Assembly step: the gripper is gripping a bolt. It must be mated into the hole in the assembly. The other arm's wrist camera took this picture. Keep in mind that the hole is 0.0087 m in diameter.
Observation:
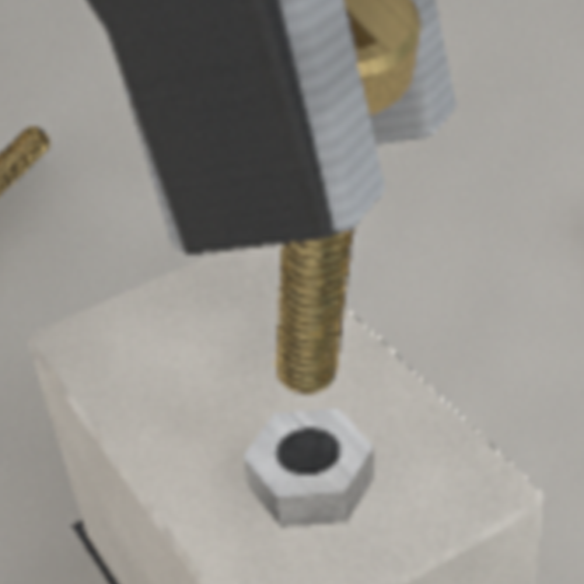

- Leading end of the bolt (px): (306,370)
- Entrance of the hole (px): (308,451)
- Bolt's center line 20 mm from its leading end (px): (314,268)
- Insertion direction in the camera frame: [0.08, 0.71, 0.70]
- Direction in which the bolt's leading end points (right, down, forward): [-0.04, 0.56, 0.83]

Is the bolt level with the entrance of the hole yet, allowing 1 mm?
No
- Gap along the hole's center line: 12.5 mm
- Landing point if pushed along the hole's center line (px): (313,439)
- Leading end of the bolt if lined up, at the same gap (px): (301,382)

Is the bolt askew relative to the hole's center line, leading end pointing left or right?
Left

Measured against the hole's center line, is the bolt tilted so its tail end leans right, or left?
Right

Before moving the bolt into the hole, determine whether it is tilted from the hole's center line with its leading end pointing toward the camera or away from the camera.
Away

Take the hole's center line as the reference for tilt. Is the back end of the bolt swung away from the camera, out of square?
No

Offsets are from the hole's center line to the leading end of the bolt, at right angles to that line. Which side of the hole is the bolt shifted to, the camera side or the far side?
The far side, 2.1 mm.

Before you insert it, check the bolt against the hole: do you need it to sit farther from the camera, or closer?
Closer
